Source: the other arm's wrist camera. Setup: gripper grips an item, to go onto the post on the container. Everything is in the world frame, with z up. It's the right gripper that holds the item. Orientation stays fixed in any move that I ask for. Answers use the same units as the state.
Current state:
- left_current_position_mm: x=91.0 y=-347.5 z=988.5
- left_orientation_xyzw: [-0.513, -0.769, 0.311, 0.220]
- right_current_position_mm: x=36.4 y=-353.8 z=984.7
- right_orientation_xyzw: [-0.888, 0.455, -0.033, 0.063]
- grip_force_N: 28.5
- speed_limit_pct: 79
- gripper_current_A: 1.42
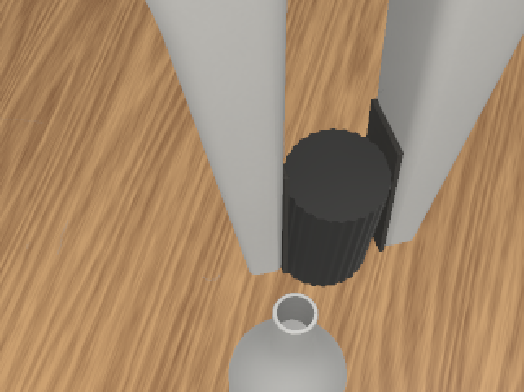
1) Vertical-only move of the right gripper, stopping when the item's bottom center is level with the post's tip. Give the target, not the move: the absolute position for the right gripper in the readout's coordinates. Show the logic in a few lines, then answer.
Now at x=36.4 y=-353.8 z=984.7
Move by x=0.0 y=0.0 z=-32.1
x: 36.4 + 0.0 = 36.4
y: -353.8 + 0.0 = -353.8
z: 984.7 - 32.1 = 952.6
Answer: x=36.4 y=-353.8 z=952.6
